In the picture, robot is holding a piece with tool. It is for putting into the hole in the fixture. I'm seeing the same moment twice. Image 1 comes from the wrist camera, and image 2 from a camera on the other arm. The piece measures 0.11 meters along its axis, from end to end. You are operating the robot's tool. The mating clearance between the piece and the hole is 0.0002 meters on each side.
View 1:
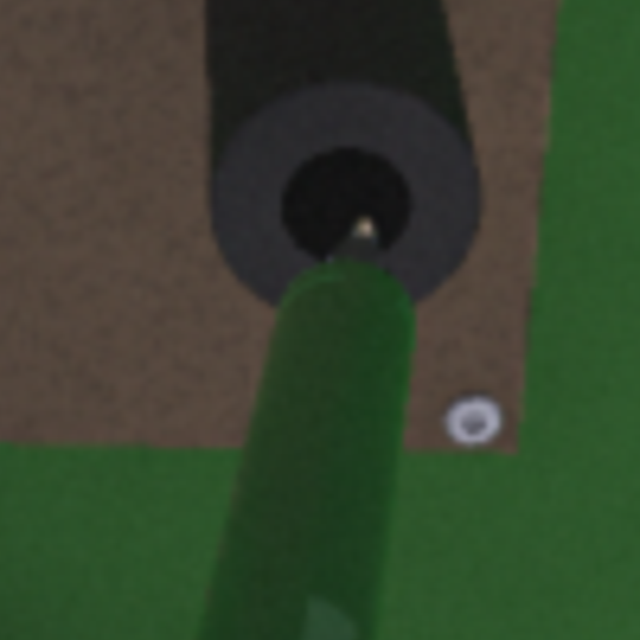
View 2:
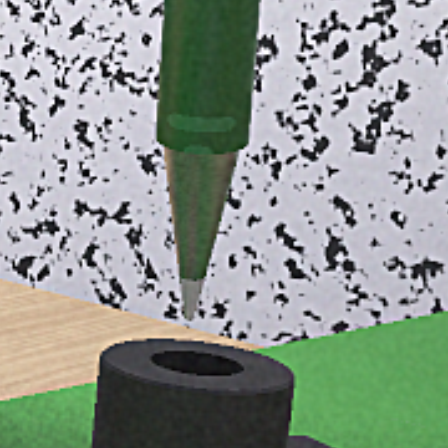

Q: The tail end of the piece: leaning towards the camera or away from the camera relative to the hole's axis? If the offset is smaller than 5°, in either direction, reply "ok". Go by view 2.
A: towards
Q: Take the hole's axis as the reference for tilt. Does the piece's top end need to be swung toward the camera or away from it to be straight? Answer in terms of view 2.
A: The top end needs to be swung away from the camera.
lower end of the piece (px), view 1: (364, 227)
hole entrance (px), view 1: (346, 206)
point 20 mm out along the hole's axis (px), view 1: (359, 325)
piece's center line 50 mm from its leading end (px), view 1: (318, 473)
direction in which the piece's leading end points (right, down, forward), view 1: [0.03, -0.30, 0.95]
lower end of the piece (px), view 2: (189, 318)
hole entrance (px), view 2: (196, 363)
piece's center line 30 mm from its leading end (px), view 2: (206, 78)
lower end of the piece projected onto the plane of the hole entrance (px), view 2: (184, 361)
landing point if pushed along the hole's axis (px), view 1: (361, 198)
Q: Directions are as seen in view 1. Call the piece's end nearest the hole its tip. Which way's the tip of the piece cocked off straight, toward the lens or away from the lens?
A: Away
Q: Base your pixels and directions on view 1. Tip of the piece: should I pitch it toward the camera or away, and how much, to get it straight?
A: Toward, 9.5°
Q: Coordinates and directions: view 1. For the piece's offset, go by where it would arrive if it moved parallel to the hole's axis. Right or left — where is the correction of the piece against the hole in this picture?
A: Left
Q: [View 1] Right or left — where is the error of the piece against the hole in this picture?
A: Right
